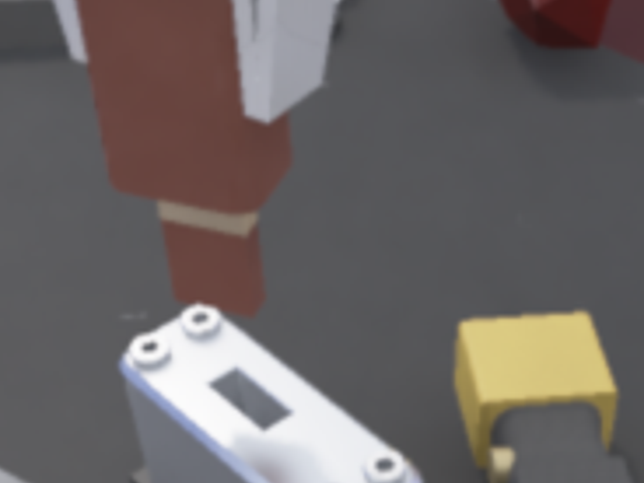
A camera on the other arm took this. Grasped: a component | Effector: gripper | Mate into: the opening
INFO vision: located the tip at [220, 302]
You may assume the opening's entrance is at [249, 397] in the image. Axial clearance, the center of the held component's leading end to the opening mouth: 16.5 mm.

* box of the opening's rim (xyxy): [205, 365, 294, 431]
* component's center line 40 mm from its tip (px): [183, 38]
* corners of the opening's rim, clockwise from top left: [205, 383], [235, 365], [294, 412], [263, 431]
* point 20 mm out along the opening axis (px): [231, 293]
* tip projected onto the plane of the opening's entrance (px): [235, 386]
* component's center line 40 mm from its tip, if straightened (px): [174, 45]
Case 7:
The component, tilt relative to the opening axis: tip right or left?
left
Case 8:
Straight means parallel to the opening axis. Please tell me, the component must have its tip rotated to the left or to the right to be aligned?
To the right.
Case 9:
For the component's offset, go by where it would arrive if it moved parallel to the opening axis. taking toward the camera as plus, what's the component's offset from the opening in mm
-3 mm
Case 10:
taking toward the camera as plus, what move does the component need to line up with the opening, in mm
+3 mm
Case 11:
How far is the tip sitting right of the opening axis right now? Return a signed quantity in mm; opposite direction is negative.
-2
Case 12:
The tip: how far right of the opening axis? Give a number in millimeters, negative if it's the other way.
-2
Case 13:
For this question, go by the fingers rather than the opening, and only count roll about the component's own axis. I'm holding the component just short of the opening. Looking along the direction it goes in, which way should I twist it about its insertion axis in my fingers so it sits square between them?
Clockwise
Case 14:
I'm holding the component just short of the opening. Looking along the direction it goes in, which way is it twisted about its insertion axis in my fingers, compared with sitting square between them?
Counterclockwise
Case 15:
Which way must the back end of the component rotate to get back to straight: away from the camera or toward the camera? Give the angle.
Toward the camera, 2°
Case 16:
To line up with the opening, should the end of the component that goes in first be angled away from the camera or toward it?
away
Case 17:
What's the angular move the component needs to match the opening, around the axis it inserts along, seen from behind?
29 degrees clockwise
